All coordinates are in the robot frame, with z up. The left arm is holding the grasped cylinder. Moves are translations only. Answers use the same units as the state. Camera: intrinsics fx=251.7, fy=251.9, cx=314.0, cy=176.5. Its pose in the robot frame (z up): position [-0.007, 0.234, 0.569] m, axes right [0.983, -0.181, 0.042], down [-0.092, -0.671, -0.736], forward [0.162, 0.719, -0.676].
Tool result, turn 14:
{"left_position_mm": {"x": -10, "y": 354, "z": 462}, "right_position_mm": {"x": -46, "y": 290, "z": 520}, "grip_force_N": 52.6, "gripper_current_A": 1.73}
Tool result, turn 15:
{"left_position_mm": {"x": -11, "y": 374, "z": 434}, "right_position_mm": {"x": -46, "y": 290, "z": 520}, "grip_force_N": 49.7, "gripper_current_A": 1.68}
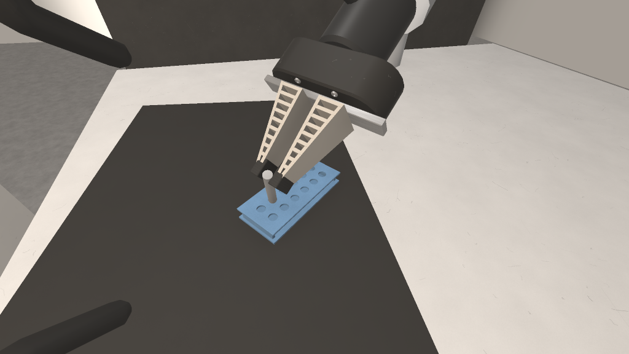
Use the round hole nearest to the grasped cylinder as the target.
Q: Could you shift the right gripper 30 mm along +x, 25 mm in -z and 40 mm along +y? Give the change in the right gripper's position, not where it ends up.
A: {"x": 30, "y": 40, "z": -25}
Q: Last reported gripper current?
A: 1.68 A
